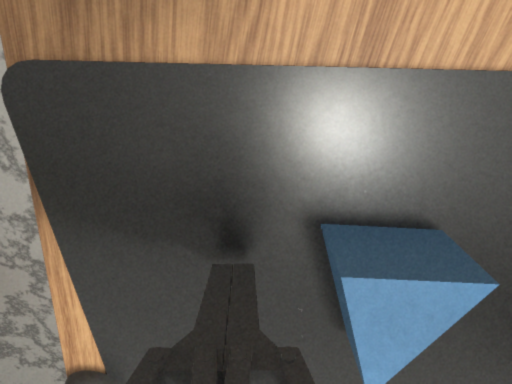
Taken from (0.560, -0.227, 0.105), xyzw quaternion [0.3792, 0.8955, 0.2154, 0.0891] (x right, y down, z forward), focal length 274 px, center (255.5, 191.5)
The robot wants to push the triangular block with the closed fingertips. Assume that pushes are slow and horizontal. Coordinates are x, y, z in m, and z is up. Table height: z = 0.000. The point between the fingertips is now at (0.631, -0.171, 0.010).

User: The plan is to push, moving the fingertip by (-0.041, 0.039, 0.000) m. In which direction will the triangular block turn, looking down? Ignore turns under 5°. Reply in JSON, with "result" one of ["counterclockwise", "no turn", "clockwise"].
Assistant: {"result": "clockwise"}
